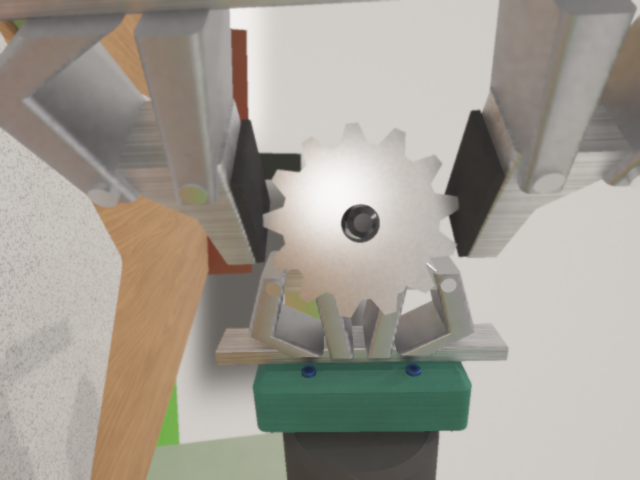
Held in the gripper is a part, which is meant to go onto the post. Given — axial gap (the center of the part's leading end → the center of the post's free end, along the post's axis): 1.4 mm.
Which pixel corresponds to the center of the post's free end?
(363, 222)

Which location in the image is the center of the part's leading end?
(358, 220)

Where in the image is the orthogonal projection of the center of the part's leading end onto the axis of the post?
(363, 223)

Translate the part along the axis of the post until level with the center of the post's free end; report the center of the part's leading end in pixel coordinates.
(358, 219)

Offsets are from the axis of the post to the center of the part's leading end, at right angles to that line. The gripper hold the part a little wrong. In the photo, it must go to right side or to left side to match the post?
Right side

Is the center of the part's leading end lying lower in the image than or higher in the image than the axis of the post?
higher

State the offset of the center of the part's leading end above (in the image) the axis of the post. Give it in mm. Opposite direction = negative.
1
